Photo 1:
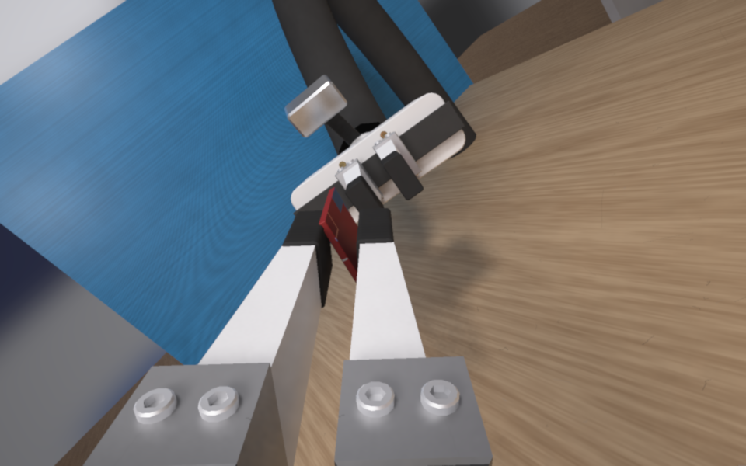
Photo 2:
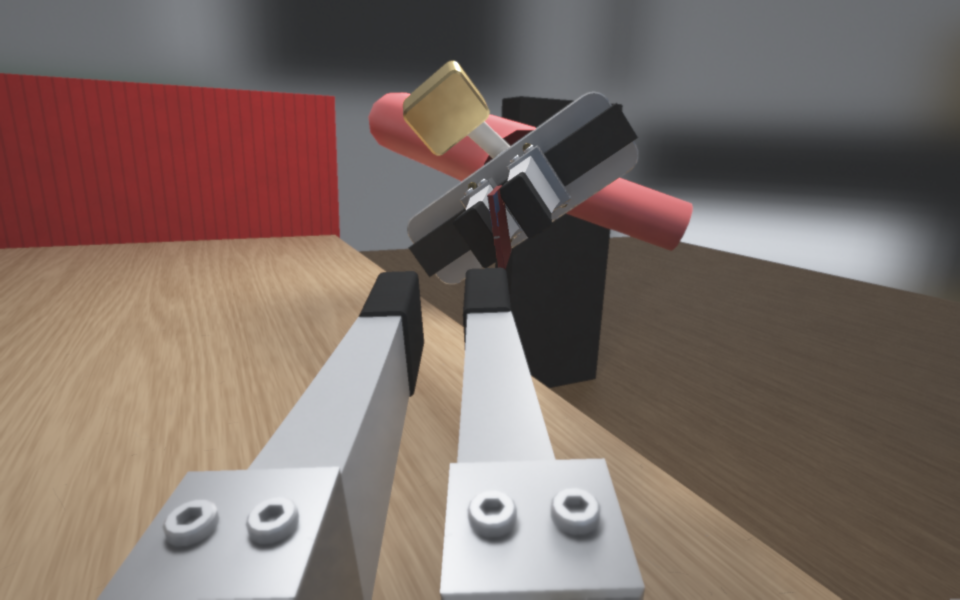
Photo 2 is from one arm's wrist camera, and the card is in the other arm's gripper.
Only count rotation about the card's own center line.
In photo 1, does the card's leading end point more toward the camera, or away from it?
away

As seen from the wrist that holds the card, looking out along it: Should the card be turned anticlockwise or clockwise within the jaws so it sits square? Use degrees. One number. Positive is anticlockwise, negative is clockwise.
-25.6

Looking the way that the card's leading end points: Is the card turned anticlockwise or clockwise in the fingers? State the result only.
anticlockwise
